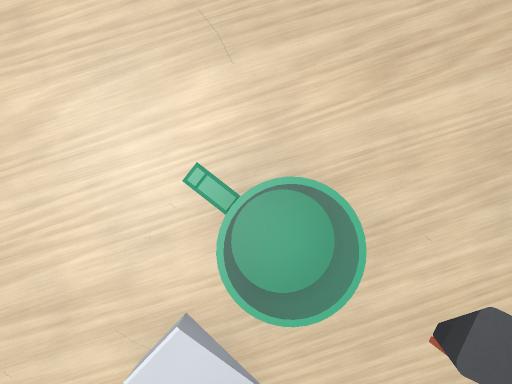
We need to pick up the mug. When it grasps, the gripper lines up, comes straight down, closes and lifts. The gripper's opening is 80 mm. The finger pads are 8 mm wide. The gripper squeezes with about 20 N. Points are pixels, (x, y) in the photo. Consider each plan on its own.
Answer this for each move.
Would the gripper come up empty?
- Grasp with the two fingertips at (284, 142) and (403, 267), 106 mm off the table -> Yes.
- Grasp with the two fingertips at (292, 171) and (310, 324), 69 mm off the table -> No.
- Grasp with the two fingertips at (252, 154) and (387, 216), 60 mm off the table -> Yes.
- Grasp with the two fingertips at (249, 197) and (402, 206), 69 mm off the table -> Yes.
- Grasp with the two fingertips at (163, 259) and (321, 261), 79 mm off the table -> No.
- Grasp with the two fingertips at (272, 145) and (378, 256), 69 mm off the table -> Yes.
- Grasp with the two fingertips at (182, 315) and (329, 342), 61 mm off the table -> Yes.
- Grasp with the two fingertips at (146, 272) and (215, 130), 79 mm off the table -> No.
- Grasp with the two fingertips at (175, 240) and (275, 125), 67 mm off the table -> No.
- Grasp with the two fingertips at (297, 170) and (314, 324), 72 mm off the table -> No.
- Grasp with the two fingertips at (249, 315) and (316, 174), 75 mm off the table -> No.
